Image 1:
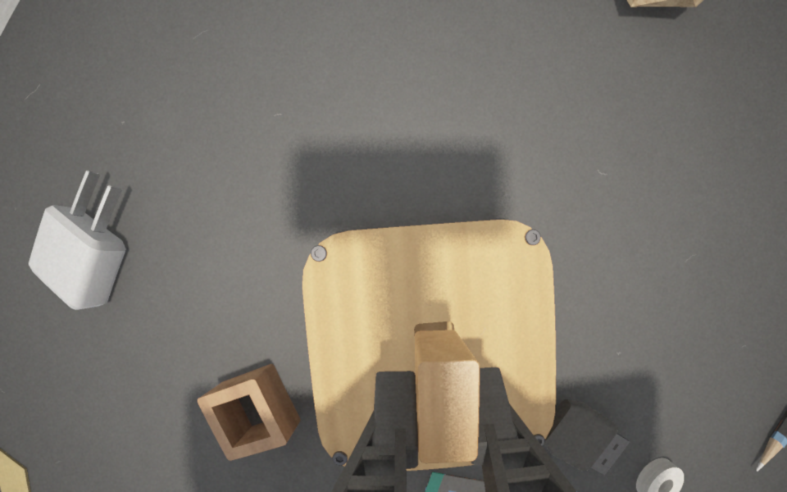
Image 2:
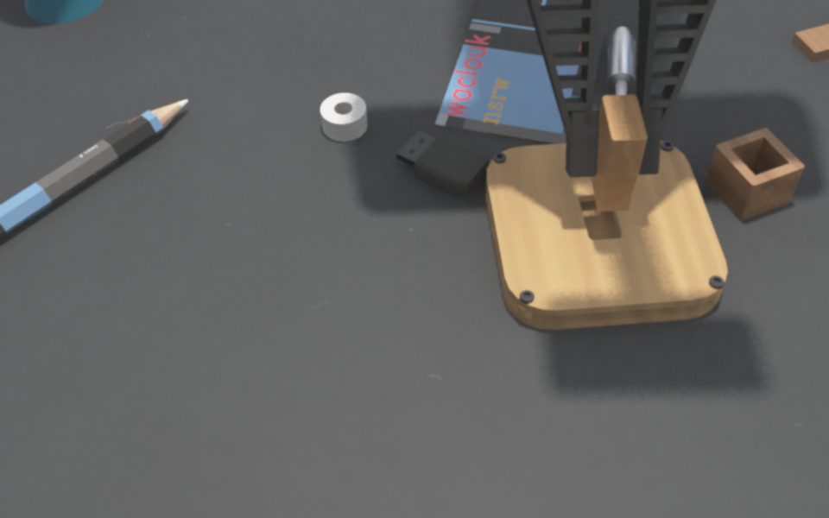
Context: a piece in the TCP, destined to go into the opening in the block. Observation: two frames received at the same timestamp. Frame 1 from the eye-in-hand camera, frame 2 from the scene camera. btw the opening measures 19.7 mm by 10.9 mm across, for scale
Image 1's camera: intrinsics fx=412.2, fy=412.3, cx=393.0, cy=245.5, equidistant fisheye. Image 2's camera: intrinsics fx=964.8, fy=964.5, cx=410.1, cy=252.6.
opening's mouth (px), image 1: (436, 357)
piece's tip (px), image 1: (436, 368)
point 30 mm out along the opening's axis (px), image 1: (446, 393)
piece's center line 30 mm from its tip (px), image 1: (448, 412)
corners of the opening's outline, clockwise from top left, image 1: (413, 323), (453, 320), (457, 389), (418, 392)
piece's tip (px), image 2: (609, 188)
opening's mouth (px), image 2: (600, 216)
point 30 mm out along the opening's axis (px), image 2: (612, 150)
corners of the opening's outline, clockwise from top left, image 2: (577, 195), (610, 193), (623, 237), (589, 240)
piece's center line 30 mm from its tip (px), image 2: (624, 118)
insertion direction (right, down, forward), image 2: [0.02, 0.64, 0.77]
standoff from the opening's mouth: 14 mm
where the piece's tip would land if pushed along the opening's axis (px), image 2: (603, 218)
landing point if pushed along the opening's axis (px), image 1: (432, 354)

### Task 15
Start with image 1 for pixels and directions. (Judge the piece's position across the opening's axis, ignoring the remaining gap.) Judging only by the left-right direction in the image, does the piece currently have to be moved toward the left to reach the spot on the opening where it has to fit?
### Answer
No

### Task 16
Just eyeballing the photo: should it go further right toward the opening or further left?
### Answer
It should go further right.

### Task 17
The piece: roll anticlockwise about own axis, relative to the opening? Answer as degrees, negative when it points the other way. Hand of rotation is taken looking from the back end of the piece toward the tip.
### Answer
-3

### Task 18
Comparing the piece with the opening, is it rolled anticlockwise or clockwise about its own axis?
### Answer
clockwise

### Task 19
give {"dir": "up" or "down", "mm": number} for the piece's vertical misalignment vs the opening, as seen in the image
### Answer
{"dir": "up", "mm": 1}

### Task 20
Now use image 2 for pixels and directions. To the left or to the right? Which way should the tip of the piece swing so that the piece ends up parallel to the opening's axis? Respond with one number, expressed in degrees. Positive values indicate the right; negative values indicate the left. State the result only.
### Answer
1

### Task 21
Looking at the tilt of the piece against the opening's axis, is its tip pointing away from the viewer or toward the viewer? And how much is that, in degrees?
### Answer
away, 1°
